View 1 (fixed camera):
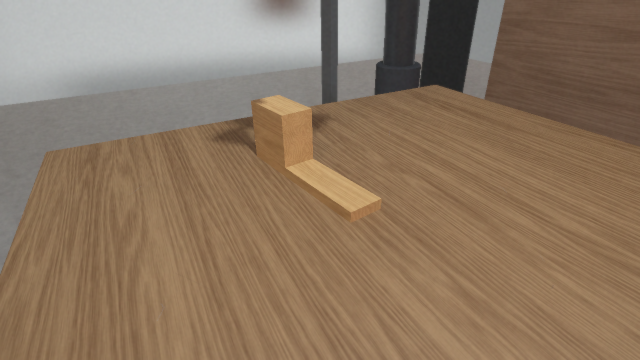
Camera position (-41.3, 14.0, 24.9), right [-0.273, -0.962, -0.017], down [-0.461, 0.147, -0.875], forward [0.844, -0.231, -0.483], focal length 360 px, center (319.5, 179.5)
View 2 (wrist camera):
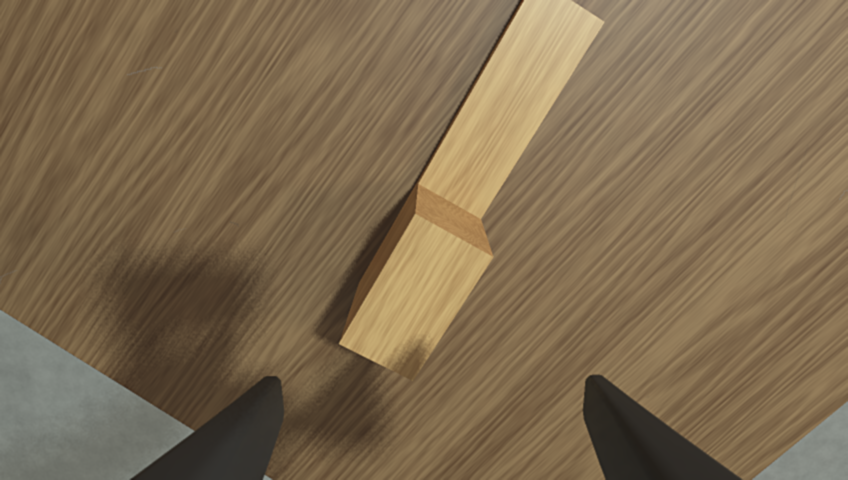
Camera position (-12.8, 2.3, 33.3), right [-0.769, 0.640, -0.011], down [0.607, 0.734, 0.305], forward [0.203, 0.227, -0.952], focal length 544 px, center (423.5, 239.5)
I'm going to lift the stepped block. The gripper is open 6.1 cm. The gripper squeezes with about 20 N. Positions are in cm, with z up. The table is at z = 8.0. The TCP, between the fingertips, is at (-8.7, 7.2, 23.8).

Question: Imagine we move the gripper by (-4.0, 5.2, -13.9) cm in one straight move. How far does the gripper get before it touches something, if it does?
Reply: About 10.6 cm

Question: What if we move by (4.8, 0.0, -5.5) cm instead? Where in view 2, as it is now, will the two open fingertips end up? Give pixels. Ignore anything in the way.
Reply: (218, 377) and (410, 377)

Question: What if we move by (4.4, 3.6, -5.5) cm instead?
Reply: (306, 445) and (491, 445)

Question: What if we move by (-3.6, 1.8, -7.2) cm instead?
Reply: (457, 243) and (646, 241)

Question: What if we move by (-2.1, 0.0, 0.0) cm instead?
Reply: (358, 338) and (671, 337)

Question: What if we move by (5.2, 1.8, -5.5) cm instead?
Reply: (251, 423) and (438, 422)

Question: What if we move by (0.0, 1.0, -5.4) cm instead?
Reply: (353, 316) and (555, 315)

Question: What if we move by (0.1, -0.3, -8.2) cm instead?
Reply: (335, 254) and (512, 253)
